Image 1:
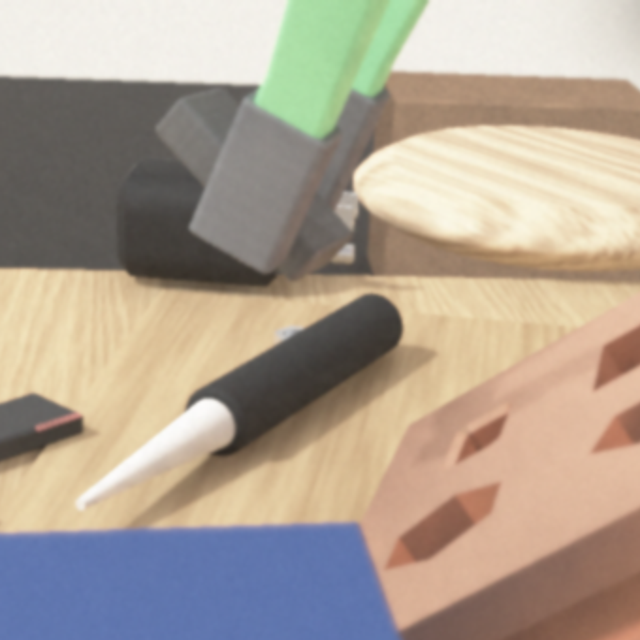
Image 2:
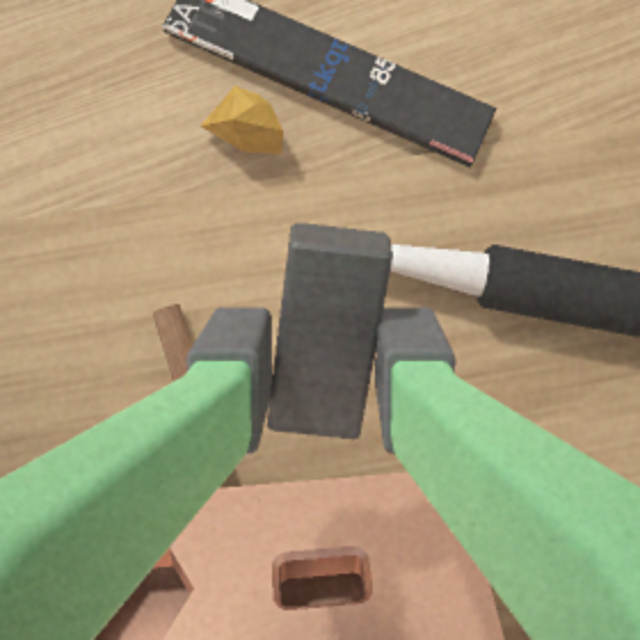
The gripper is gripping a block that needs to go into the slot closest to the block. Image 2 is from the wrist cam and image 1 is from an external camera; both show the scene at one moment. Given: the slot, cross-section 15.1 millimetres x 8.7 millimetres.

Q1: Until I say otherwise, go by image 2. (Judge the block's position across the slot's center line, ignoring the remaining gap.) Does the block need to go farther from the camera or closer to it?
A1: Closer to the camera, by 4 mm.

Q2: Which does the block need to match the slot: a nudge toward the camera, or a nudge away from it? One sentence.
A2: It needs a nudge toward the camera.

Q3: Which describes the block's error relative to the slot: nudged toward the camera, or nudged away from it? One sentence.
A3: It's nudged away from the camera.

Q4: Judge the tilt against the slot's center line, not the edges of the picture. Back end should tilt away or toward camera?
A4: toward

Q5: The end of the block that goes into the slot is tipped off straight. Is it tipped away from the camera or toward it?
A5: toward

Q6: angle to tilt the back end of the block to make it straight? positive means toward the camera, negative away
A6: +12°

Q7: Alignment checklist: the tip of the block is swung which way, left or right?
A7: left

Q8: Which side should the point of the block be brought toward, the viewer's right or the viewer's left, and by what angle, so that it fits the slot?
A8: The viewer's right, 9°

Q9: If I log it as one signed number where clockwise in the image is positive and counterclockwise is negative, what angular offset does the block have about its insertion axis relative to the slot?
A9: 5°

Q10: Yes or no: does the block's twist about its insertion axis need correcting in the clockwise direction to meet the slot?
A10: No
